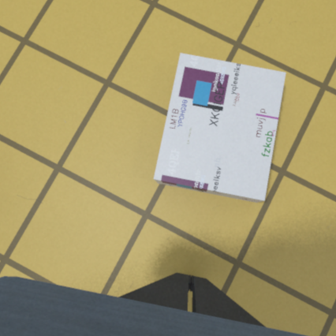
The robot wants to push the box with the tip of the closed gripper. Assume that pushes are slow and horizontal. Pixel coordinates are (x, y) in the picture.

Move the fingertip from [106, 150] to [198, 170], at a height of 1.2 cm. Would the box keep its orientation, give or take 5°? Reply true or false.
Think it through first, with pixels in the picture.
In the picture, it goes mostly right.
The center of mass is at [219, 130].
The push's line passes below the center of mass.
Pushing right, below the center of mass, turns it counterclockwise.
Answer: false
